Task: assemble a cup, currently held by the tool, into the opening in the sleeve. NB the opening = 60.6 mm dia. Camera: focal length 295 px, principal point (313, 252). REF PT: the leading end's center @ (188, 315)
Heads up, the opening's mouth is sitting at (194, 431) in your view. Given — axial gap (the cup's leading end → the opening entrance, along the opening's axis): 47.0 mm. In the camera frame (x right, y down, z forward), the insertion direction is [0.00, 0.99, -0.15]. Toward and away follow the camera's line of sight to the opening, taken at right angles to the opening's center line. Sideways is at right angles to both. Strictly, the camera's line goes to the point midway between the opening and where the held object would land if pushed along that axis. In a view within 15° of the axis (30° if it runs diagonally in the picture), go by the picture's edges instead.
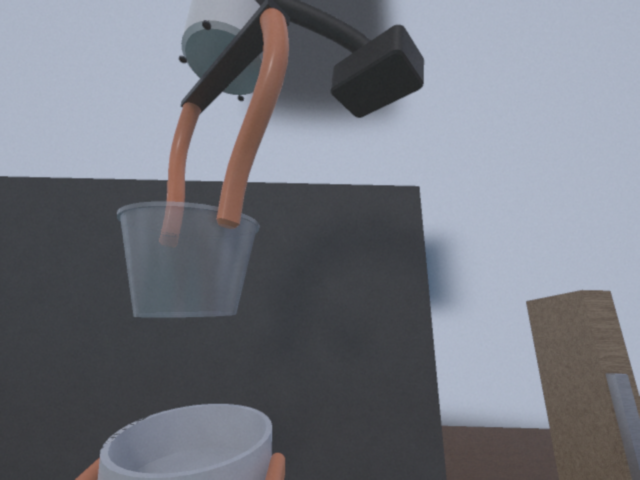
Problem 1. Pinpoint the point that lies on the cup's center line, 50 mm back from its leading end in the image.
(193, 223)

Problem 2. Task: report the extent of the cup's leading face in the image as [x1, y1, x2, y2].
[133, 313, 235, 317]

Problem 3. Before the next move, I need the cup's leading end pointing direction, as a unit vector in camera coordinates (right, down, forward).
[0.00, 0.99, -0.17]

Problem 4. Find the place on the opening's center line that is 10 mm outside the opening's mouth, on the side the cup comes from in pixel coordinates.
(195, 406)

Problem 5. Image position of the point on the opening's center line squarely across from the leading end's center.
(201, 318)

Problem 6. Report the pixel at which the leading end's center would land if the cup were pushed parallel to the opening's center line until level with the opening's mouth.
(181, 409)

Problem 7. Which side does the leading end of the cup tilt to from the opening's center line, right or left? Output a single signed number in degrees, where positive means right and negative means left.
0

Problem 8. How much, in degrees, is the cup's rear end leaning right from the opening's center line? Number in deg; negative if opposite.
0

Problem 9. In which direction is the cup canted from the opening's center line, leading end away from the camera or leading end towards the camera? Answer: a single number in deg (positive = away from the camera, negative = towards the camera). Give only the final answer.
-1

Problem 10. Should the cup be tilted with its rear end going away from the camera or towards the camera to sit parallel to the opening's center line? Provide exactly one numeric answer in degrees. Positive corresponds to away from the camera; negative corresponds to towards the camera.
-1

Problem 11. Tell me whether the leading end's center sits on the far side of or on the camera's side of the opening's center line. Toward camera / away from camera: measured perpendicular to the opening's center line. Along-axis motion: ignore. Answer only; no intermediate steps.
Far side

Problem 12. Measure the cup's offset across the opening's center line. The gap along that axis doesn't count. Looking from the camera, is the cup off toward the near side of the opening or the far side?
Far side

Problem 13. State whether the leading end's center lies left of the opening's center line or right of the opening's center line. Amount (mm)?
Left, 6.0 mm

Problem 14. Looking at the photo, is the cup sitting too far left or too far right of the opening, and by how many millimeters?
Too far left, 6.0 mm
